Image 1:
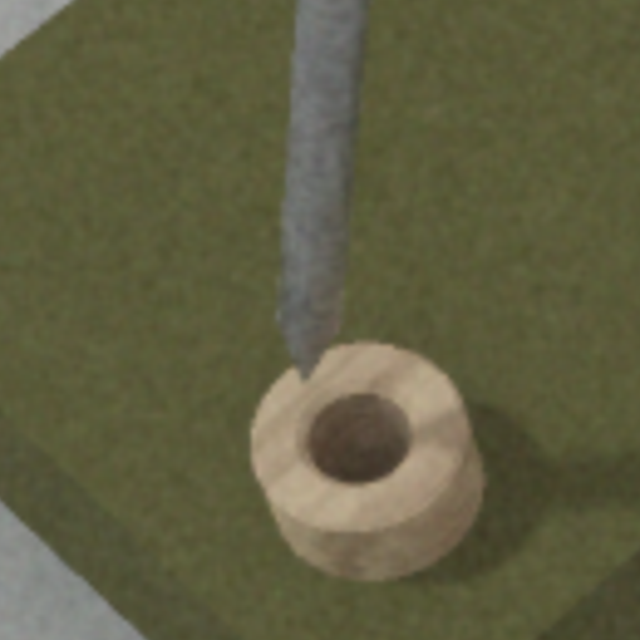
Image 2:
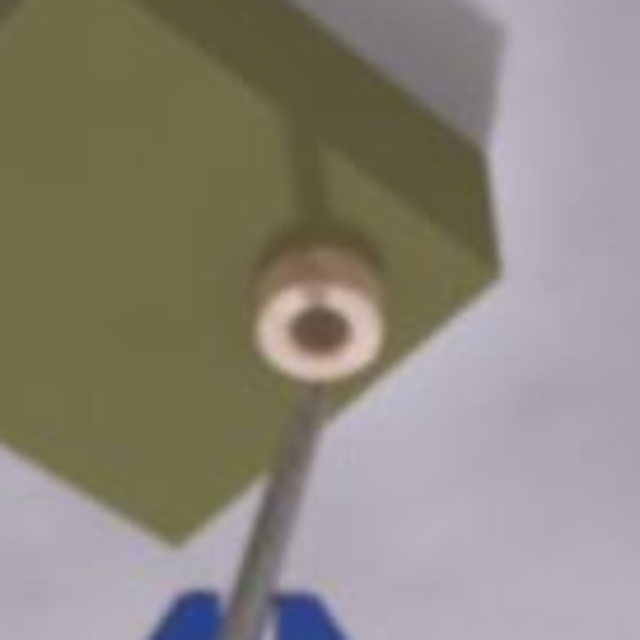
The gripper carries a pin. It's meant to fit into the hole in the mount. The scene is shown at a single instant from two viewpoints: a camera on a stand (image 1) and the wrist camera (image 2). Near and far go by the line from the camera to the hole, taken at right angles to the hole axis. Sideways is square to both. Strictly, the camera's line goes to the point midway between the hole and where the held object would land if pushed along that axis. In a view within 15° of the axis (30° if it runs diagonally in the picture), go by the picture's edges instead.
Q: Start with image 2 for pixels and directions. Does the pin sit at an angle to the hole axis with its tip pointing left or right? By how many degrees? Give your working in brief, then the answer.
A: Tip at (317, 384)
30 mm back along its center line: (273, 527)
If it were straight, that would be at (313, 588)
The difference has a component of 40.8 px left
At about 10.53 px/mm, that's 40.8 / 10.53 = 3.9 mm
Its back end leans asin(3.9 / 30) = 7° that way, so its tip points right
Answer: Right, 7 degrees

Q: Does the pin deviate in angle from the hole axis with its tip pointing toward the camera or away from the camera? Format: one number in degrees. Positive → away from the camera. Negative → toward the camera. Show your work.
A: Tip at (317, 384)
30 mm back along its center line: (273, 527)
If it were straight, that would be at (313, 588)
The difference has a component of 51.1 px toward the camera
At about 7.25 px/mm, that's 51.1 / 7.25 = 7.0 mm
Its back end leans asin(7.0 / 30) = 13° that way, so its tip points away from the camera
Answer: 13

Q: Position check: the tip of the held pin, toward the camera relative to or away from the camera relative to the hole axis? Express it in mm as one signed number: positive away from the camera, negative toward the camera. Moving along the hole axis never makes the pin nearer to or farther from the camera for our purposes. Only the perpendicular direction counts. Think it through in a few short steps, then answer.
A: Image 2: tip at (317, 384), hole at (319, 333)
Image 1: tip at (304, 377), hole at (358, 433)
Let g be the gap along the axis, d the offset away from image 2's camera, and s the offset to the right in image 2
s ≈ -0.1 mm
In image 2 it looks 5.6 mm out along the axis: 0.63 g + 0.78 d = 5.6
In image 1 it looks -2.0 mm across the axis (right is positive): -0.9 d - 0.43 s = -2.0
Solving: g = 6.1 mm, d = 2.3 mm
Answer: 2.3

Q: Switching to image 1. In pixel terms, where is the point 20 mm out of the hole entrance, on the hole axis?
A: (292, 254)

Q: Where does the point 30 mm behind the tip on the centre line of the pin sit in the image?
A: (331, 41)

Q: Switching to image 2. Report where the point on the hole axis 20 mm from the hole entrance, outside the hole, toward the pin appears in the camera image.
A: (316, 455)

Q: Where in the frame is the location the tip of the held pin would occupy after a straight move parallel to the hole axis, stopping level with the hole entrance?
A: (318, 348)

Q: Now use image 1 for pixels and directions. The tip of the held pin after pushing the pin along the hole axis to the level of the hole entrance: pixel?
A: (324, 430)
